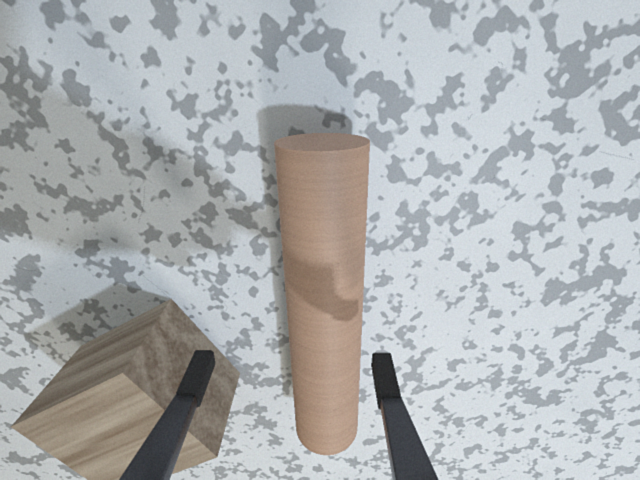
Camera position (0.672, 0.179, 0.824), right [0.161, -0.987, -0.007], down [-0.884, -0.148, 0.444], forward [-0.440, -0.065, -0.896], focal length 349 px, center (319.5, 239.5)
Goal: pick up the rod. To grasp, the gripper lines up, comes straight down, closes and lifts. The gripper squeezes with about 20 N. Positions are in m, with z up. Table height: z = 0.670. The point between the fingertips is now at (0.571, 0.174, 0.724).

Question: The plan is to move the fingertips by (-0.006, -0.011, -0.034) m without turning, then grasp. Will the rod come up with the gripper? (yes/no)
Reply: yes

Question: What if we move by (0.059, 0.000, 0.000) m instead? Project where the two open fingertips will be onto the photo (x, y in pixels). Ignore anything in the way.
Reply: (220, 216) and (414, 219)

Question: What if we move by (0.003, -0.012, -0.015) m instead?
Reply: (254, 329) and (397, 331)
